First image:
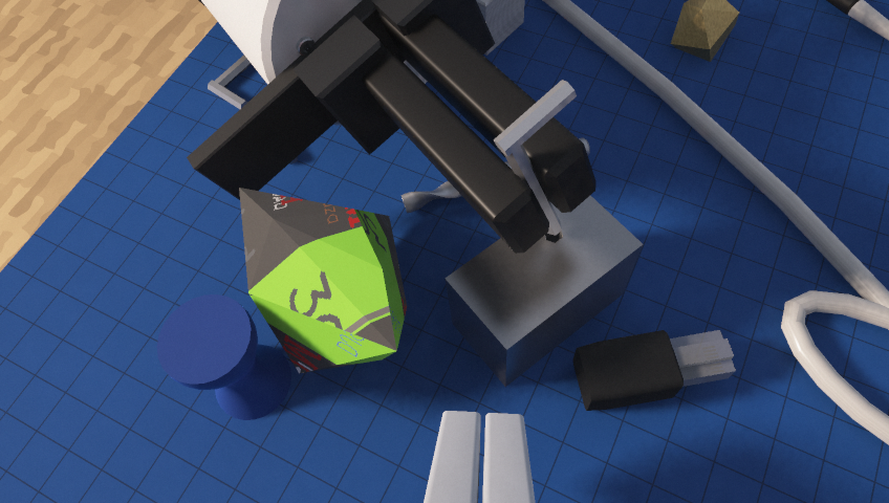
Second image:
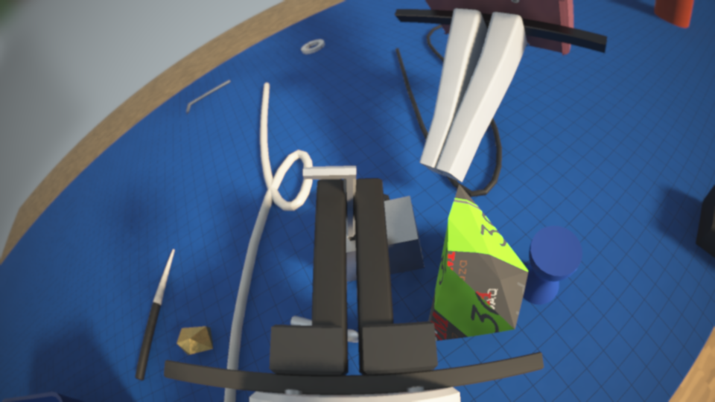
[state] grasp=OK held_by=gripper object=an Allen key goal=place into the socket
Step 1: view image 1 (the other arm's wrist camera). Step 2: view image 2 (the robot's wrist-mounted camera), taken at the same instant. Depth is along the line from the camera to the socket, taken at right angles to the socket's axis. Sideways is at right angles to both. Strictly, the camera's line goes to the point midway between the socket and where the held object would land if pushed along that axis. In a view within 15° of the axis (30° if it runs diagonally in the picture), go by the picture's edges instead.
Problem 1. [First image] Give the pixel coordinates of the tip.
(554, 228)

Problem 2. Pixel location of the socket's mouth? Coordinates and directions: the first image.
(553, 234)

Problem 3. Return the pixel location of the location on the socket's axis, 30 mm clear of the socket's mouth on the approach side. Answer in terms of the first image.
(563, 166)

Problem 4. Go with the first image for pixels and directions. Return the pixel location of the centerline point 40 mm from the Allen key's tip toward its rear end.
(514, 152)

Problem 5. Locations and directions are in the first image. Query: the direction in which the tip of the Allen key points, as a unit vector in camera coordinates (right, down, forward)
[0.35, 0.35, 0.87]

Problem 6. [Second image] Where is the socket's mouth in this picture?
(352, 236)

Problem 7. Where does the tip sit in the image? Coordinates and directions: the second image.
(350, 233)

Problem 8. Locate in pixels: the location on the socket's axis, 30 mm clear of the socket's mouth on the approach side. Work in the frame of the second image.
(330, 197)

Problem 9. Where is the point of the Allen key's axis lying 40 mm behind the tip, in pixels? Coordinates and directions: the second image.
(349, 180)

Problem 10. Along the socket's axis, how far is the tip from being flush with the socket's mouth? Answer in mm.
3.1 mm

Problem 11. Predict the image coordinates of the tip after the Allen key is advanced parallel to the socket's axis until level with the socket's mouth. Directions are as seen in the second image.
(352, 236)

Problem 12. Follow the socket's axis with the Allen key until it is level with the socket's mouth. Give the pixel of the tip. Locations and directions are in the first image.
(553, 234)

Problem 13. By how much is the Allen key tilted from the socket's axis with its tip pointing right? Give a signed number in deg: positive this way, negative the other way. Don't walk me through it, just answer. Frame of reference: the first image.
14.6

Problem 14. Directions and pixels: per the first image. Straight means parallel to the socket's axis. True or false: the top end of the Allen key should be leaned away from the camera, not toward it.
True

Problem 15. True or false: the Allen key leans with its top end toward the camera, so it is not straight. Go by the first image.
True

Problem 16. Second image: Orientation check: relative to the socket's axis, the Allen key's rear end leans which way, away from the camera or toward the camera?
toward

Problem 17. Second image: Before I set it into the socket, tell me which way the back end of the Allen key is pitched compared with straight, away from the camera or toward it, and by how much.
Toward the camera by 11.4°
